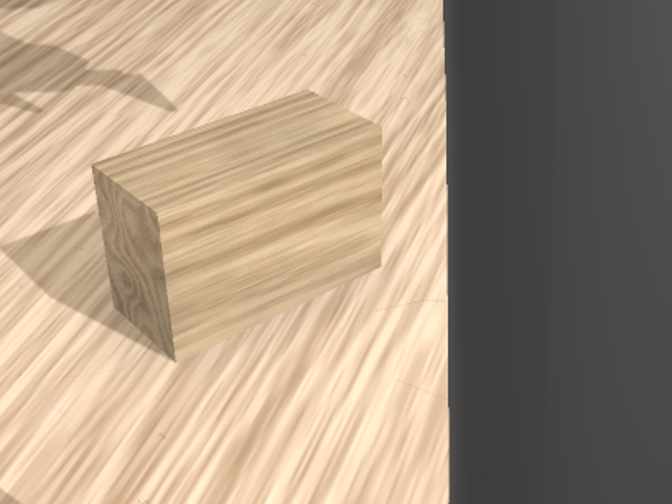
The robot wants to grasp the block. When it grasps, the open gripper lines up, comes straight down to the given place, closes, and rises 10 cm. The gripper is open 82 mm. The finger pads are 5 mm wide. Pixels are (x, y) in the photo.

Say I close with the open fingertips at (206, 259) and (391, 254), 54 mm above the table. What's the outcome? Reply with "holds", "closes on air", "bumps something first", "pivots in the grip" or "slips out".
bumps something first
